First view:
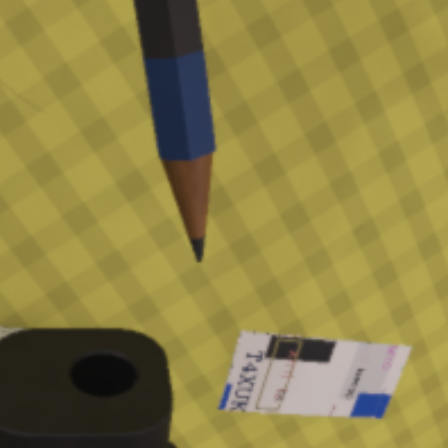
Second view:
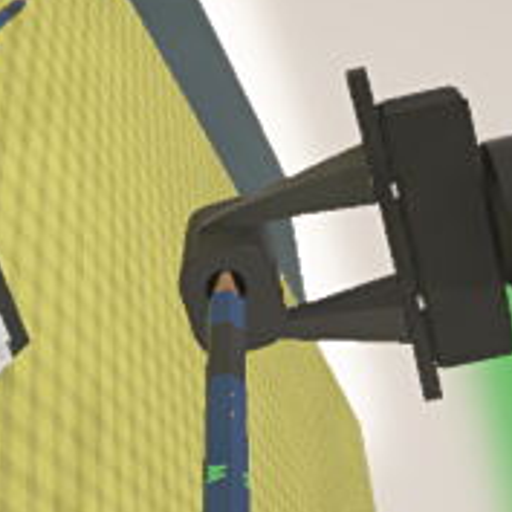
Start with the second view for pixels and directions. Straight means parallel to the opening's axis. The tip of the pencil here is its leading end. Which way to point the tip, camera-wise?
Away from the camera.
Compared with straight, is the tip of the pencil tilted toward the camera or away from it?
The tip is tilted 11.0° toward the camera.
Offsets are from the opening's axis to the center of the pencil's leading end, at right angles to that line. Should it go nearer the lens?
No
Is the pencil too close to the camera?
Yes.
